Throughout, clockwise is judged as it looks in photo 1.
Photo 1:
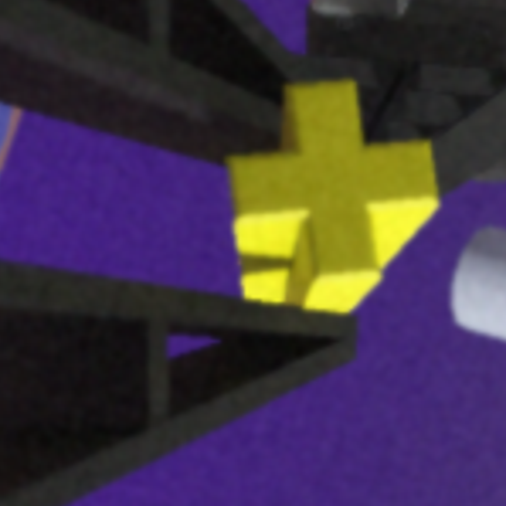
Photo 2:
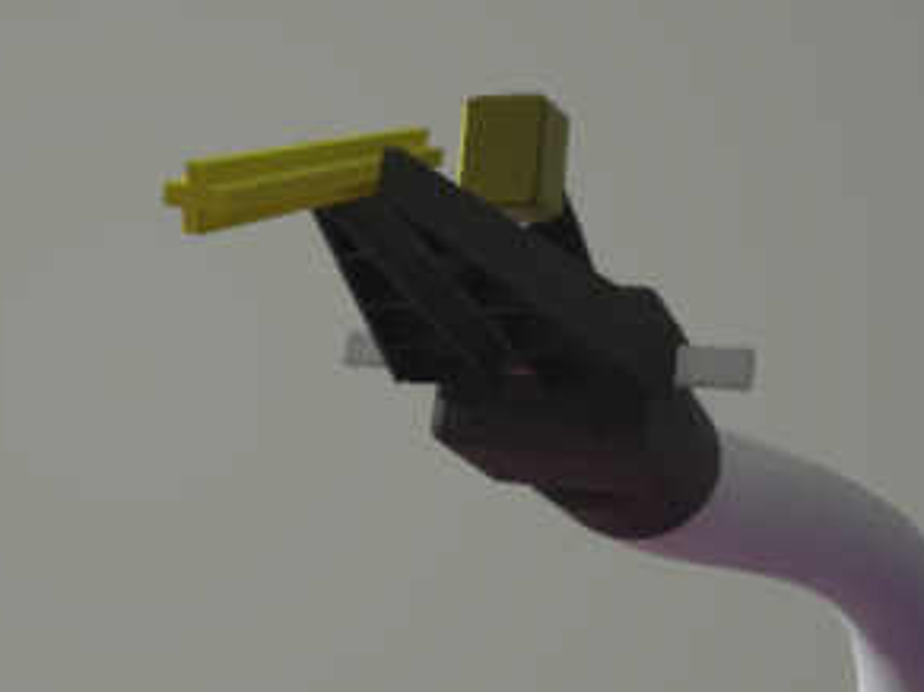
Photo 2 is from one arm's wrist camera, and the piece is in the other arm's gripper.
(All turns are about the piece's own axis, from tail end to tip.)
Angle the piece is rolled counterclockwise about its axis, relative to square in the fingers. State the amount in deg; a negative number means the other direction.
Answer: 7.9
